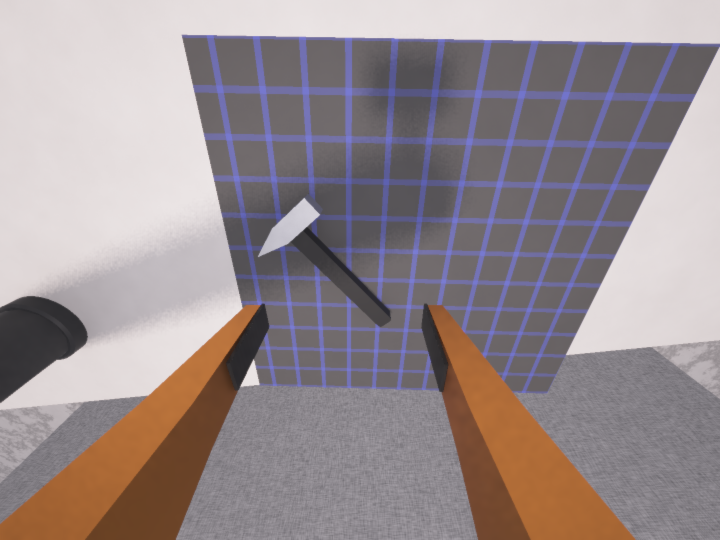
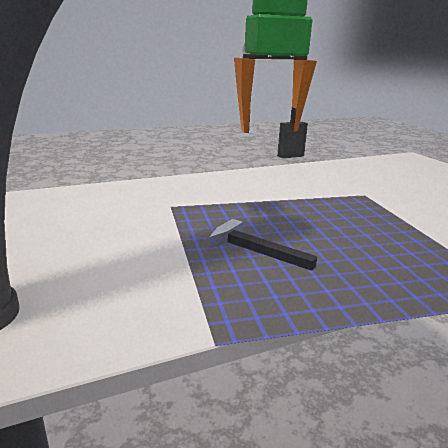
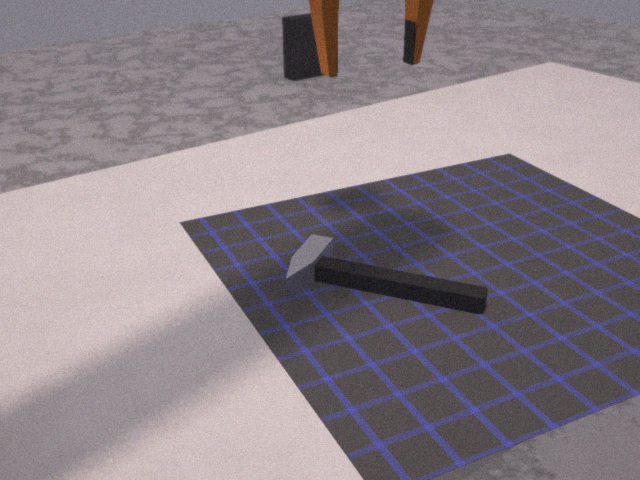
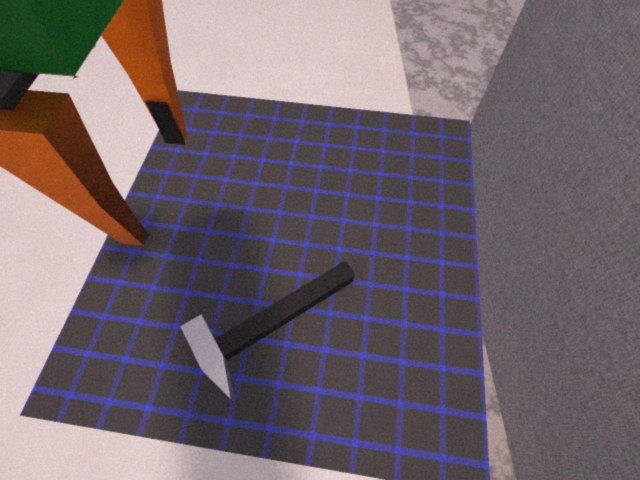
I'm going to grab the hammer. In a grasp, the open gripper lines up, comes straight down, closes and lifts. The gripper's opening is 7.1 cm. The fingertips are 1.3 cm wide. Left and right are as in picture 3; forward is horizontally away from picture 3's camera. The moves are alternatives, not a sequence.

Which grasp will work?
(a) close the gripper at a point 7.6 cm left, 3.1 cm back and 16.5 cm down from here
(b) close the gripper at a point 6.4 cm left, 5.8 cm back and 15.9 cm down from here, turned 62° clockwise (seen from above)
(b)

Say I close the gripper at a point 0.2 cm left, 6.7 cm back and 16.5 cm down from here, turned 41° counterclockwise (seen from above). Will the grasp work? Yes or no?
Yes

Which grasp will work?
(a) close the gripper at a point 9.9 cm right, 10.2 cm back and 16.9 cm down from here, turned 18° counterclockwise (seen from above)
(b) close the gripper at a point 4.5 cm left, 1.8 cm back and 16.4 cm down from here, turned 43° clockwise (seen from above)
(b)
